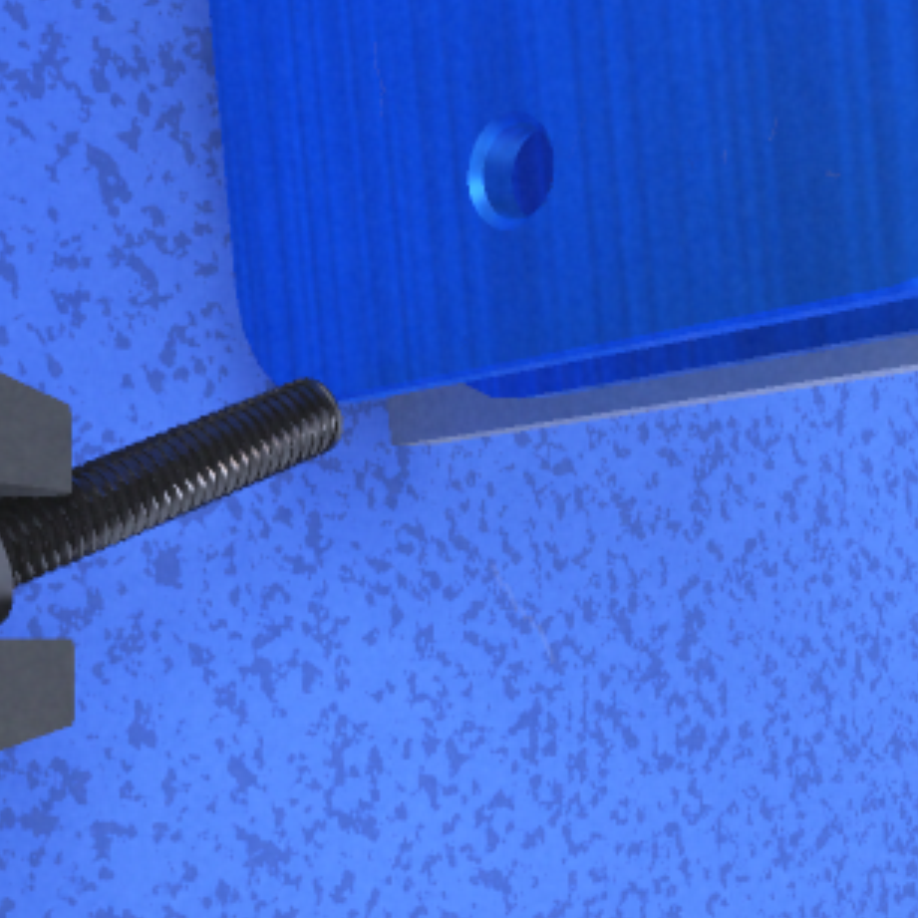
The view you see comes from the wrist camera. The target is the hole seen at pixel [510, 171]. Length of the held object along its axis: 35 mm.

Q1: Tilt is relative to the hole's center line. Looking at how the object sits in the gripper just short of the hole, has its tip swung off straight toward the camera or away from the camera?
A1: Its tip has swung 3° away from the camera.
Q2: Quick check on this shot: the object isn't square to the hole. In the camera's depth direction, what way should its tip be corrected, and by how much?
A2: Toward the camera, 3°
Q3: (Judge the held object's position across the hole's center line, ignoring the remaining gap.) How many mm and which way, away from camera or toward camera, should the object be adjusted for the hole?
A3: 15.3 mm toward the camera.
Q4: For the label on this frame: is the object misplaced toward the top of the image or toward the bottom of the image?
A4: Bottom
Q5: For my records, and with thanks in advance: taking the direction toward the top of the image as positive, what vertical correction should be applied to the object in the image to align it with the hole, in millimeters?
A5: +17.2 mm
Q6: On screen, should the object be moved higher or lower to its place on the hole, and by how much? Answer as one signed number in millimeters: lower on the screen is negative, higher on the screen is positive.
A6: +17.2 mm
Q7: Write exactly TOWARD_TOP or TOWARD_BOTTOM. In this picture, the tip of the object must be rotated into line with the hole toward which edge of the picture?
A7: TOWARD_BOTTOM
